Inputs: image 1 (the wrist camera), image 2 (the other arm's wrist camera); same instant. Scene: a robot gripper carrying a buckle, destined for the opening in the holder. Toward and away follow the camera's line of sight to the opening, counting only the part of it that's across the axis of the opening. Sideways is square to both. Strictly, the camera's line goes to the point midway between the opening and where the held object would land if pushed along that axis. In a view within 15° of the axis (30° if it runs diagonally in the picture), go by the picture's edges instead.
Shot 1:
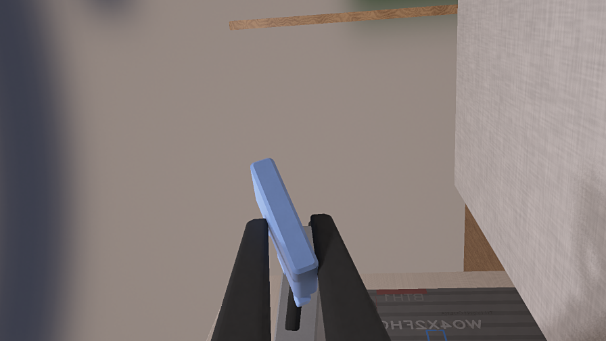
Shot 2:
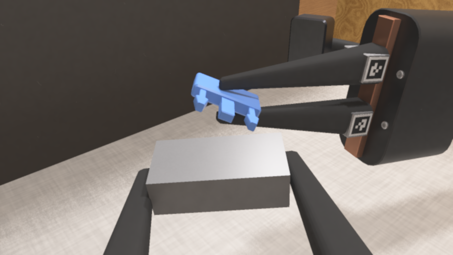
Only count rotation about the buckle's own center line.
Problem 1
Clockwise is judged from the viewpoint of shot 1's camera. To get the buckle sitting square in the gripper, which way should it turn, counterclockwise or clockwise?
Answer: Clockwise
